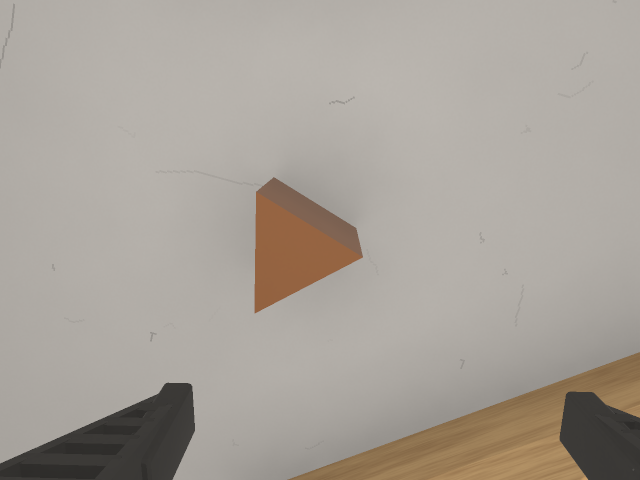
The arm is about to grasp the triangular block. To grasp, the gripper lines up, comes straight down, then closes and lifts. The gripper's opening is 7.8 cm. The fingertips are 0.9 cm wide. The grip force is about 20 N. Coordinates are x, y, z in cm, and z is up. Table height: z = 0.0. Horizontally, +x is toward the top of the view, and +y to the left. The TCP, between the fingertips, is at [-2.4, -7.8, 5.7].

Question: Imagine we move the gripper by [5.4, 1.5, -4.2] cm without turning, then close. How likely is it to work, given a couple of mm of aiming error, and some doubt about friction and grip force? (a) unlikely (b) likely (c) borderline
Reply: a

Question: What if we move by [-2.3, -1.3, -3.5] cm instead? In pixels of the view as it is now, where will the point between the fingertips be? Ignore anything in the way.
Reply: [405, 409]
